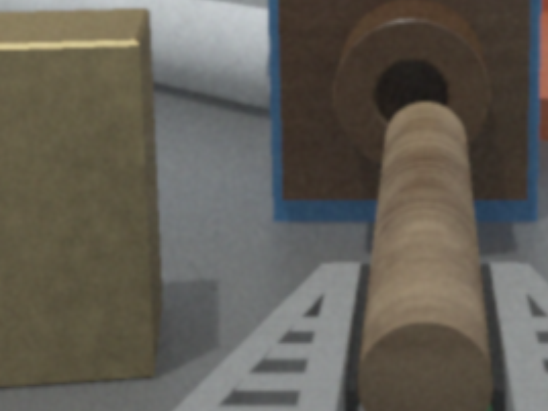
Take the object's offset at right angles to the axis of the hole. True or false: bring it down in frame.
False
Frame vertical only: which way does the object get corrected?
Toward the top
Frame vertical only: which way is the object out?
Toward the bottom
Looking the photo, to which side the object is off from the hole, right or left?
Right
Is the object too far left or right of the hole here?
right
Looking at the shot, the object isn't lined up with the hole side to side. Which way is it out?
Right
